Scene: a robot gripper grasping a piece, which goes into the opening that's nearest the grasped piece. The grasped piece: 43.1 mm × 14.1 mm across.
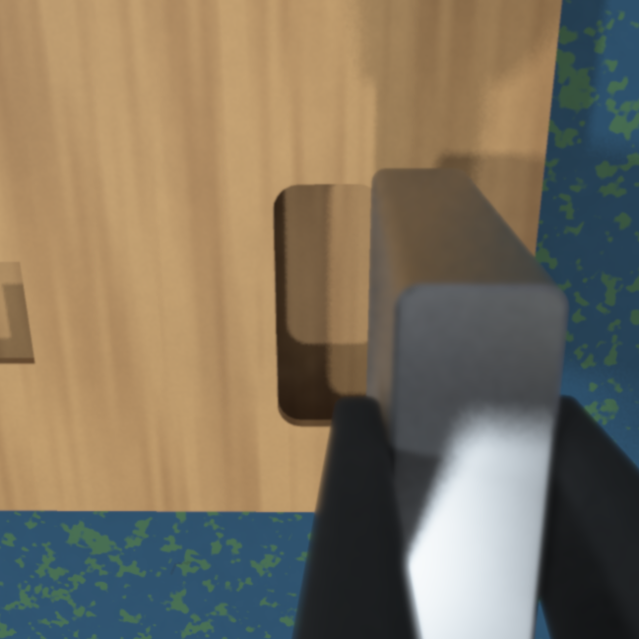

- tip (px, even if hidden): (414, 309)
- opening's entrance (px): (327, 312)
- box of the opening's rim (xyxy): [272, 183, 383, 426]
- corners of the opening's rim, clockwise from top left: (272, 184), (383, 183), (376, 426), (278, 426)
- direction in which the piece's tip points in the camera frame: [0.06, -0.35, 0.93]
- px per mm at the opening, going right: 5.4
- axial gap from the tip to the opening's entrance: 26.3 mm
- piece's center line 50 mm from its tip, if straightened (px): (458, 487)
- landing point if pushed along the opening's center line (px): (400, 254)
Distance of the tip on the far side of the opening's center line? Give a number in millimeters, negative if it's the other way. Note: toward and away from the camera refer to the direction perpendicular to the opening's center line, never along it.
-9.4
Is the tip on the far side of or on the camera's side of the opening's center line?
camera's side
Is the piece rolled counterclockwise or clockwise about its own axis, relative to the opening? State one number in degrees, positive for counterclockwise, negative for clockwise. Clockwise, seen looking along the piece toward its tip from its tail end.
-0.3
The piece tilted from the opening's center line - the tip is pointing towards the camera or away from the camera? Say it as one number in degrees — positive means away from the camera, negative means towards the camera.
5.5
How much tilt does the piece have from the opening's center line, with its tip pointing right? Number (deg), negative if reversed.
0.6
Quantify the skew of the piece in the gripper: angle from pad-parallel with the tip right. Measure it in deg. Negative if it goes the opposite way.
2.4
